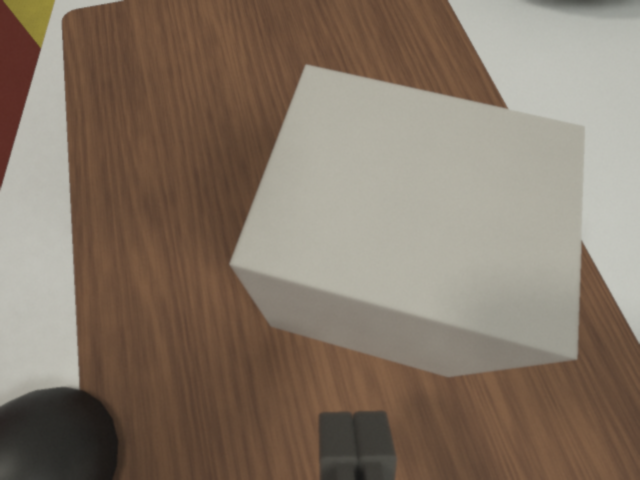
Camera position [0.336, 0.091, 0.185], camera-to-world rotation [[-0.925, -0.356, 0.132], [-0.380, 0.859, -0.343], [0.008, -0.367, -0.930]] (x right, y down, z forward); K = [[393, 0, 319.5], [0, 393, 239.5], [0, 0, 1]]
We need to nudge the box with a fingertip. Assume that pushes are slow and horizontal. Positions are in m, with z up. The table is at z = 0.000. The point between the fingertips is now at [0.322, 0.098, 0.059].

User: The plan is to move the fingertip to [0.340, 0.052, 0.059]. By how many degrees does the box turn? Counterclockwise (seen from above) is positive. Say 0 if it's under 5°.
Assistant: -11

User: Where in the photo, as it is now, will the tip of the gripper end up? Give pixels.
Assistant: [350, 275]
